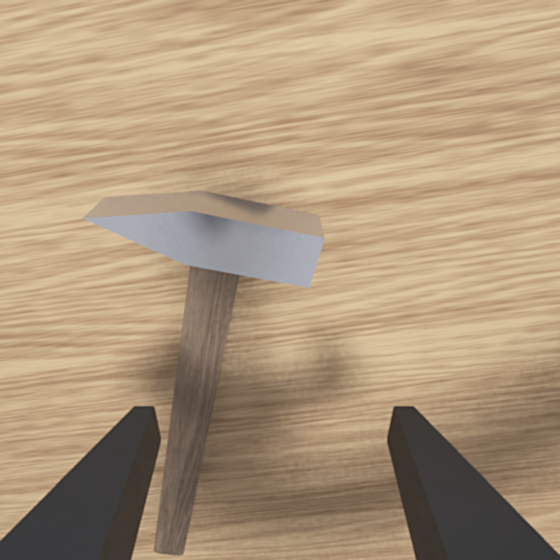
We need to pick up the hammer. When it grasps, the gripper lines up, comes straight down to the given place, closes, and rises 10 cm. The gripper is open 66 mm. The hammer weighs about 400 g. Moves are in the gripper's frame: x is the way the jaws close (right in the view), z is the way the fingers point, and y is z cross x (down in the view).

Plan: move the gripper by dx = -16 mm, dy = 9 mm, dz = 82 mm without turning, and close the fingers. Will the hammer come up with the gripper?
Yes.
